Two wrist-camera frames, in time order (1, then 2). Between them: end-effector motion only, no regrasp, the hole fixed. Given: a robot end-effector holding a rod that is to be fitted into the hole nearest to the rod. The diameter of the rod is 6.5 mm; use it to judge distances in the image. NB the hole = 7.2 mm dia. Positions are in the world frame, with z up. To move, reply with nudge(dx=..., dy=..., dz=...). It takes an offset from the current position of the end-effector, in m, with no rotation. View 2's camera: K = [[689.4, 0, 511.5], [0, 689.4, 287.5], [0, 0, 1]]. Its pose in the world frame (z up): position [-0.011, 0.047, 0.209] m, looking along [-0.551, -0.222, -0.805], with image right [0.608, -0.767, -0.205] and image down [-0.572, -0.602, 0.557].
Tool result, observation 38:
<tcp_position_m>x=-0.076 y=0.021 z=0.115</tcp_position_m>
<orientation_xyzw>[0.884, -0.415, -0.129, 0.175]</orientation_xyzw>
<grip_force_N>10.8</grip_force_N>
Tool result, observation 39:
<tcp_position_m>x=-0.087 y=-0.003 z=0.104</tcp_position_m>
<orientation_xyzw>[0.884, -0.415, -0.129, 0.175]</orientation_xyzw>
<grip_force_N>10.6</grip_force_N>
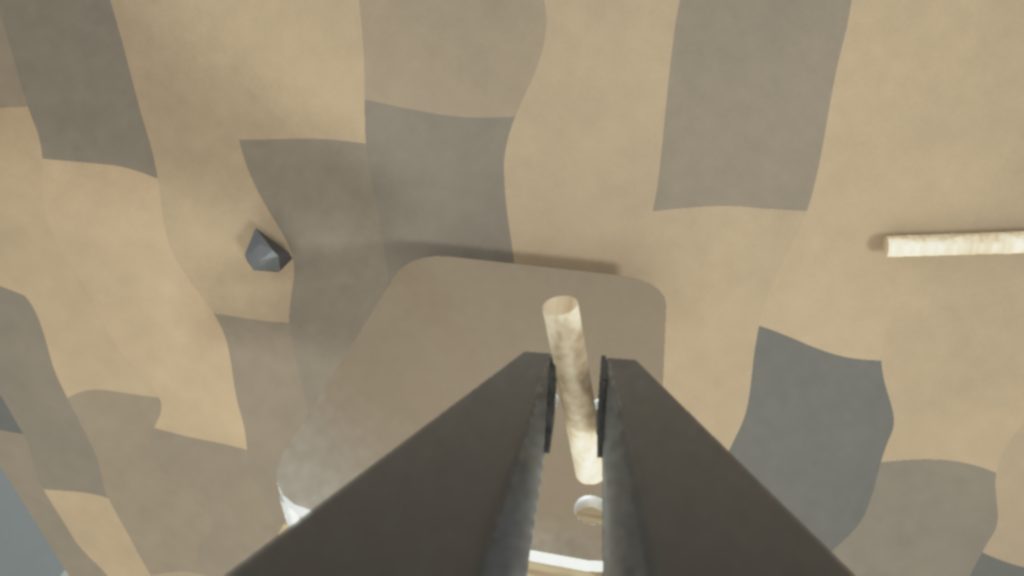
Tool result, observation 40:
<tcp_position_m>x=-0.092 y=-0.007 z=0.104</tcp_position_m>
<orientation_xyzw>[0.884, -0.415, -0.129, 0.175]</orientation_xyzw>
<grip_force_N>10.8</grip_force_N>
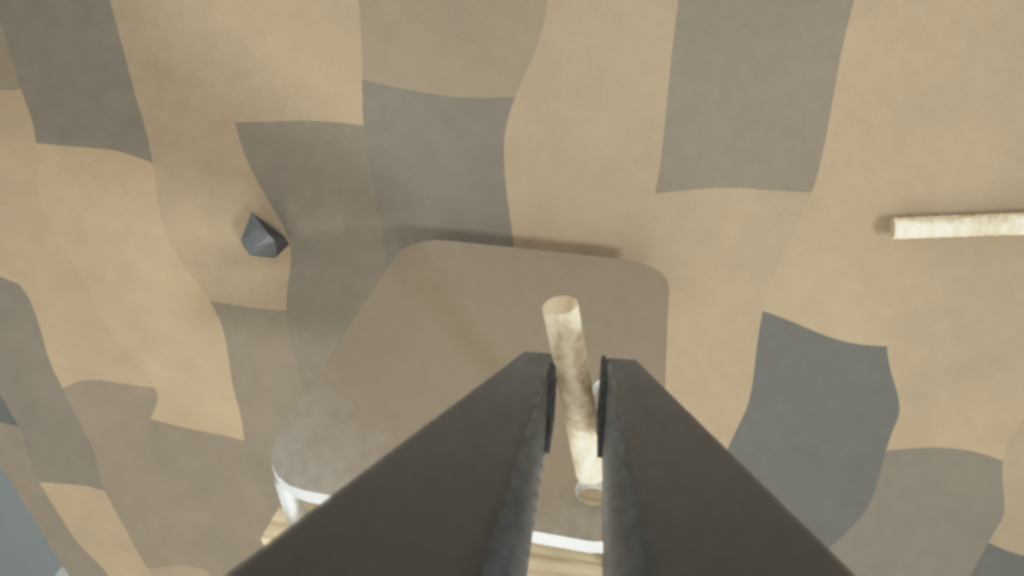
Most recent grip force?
10.8 N
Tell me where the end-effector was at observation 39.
x=-0.087 y=-0.003 z=0.104
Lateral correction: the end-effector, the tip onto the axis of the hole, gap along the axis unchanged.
nudge(dx=0.001, dy=-0.001, dz=0.000)
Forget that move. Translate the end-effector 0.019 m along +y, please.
nudge(dx=0.000, dy=0.019, dz=0.000)
